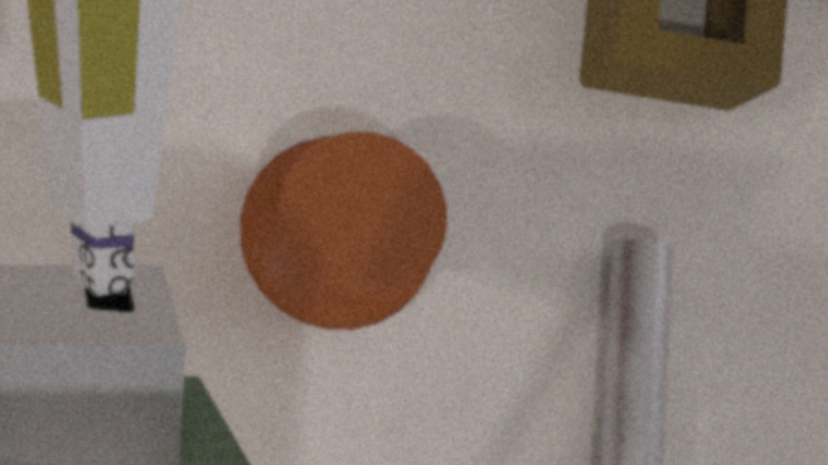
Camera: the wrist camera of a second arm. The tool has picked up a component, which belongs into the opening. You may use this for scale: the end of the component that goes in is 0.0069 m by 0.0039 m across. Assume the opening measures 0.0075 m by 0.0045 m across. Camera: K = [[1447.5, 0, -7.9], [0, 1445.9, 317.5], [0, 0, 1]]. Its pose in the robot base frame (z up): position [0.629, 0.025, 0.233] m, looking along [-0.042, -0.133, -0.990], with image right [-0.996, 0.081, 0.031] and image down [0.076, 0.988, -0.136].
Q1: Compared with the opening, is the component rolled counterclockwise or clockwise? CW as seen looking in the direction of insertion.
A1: counterclockwise

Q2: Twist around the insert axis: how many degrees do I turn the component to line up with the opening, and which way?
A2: 20°, clockwise

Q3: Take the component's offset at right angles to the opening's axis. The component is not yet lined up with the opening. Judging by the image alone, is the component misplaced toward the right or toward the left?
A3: Toward the left

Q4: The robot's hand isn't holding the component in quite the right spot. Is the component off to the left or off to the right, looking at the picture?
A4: It's off to the left.

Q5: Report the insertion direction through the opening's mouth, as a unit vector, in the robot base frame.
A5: [0.05, 0.85, -0.53]

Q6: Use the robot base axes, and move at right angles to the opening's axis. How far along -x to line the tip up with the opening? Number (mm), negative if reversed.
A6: 2.9

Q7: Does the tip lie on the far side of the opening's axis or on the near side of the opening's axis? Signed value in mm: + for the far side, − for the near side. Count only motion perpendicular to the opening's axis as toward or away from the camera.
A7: -13.5

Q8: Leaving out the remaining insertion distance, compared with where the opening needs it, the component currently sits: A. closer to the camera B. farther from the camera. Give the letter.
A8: A

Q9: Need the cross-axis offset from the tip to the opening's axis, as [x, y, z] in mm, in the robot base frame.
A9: [-2.9, -6.8, -11.3]

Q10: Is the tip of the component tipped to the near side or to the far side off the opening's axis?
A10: near side
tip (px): (100, 285)
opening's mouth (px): (108, 297)
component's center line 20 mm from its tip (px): (100, 75)
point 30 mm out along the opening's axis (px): (119, 10)
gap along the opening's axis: 6.9 mm
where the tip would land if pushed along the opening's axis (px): (98, 352)
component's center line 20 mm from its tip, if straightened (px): (107, 77)
